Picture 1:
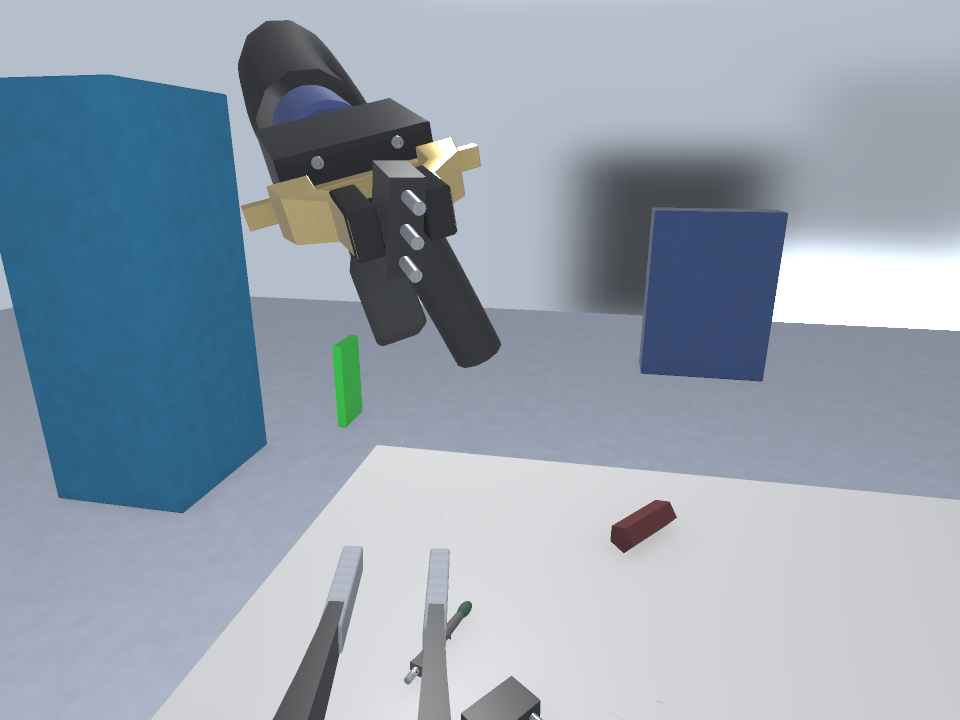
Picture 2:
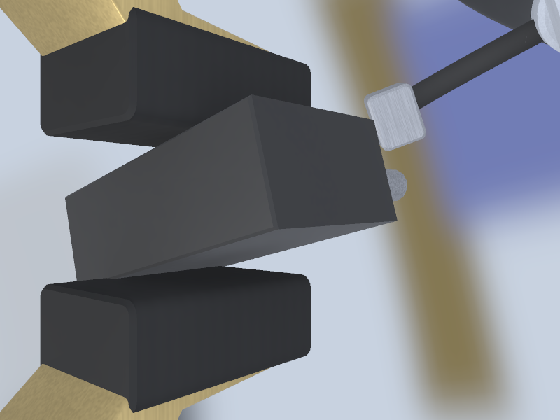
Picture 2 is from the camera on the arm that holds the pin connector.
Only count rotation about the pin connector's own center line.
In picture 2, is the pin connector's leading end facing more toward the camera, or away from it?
away

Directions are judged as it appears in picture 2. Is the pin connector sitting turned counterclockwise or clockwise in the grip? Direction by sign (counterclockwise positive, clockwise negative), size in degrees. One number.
14

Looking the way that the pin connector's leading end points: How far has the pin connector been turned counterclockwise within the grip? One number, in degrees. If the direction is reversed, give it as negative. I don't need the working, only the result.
14

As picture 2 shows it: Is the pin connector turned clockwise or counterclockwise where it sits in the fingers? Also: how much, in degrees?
counterclockwise, 14°
